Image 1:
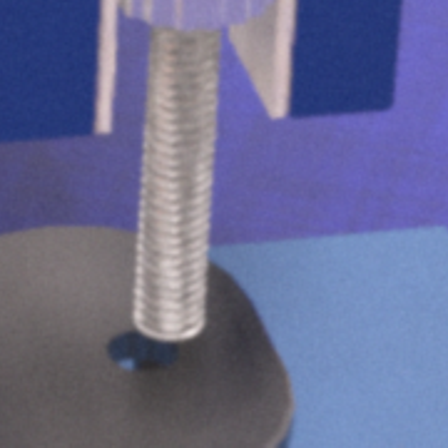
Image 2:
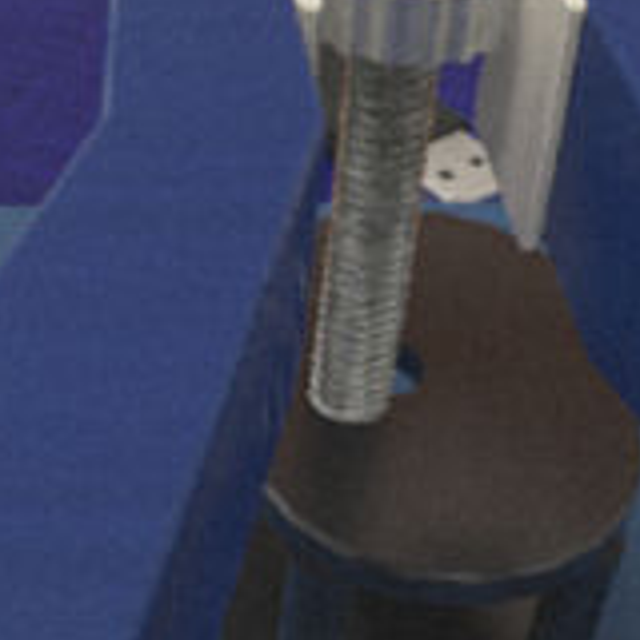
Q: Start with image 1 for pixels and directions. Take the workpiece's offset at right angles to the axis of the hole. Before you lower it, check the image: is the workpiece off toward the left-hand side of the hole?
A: No

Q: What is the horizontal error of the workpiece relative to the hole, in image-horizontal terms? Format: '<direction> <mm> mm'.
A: right 2 mm

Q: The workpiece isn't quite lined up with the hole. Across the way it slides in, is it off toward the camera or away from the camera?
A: away

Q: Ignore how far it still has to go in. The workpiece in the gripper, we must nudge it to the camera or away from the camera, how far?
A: To the camera, 4 mm.
